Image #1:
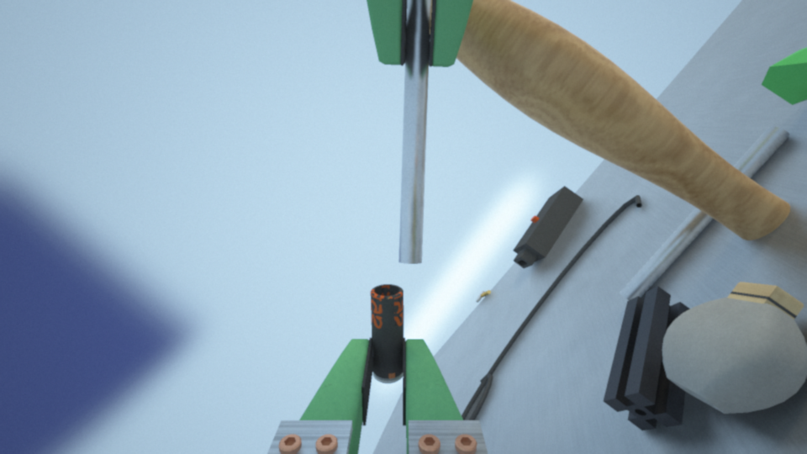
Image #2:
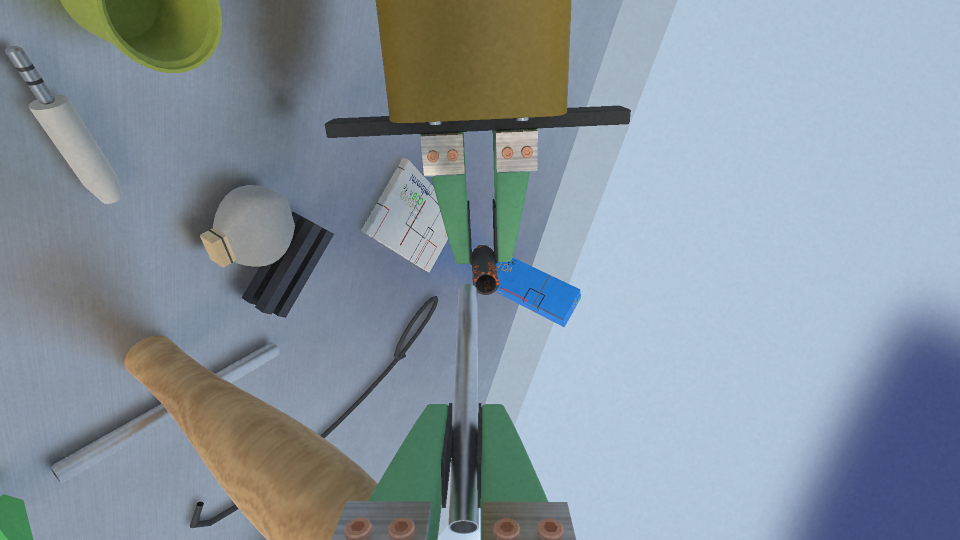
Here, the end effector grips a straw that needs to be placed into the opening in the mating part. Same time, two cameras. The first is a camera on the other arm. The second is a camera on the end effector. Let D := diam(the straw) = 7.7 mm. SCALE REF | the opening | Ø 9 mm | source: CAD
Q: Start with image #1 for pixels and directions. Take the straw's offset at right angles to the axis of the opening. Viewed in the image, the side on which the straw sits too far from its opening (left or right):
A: Right

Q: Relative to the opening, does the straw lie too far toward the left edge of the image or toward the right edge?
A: It lies too far toward the right edge.

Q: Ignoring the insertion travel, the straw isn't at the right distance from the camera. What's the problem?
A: It's too close to the camera.

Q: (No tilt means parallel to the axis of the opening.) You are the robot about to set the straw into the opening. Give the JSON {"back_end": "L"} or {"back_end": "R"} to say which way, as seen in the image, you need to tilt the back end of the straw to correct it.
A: {"back_end": "L"}

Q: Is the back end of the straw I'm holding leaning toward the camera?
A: No.

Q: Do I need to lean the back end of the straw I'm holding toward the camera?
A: Yes.

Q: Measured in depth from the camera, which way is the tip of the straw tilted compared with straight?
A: Toward the camera
